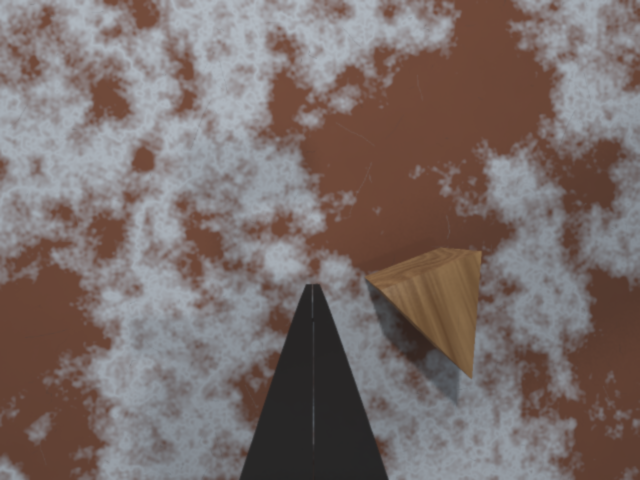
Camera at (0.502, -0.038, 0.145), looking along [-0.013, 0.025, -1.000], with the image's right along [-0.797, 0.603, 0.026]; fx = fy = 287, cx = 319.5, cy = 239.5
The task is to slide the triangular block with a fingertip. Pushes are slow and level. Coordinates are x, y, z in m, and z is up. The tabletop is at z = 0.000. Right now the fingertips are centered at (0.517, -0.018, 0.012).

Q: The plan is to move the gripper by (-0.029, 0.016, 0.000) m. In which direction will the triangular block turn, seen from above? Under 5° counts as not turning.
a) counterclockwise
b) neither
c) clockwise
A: c

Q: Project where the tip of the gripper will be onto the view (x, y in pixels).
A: (382, 277)

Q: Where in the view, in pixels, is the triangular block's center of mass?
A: (426, 297)

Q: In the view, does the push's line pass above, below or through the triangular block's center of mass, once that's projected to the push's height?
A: Above it

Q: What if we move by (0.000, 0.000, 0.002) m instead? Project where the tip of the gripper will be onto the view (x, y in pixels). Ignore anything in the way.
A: (312, 289)

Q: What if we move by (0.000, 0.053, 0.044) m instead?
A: (414, 447)
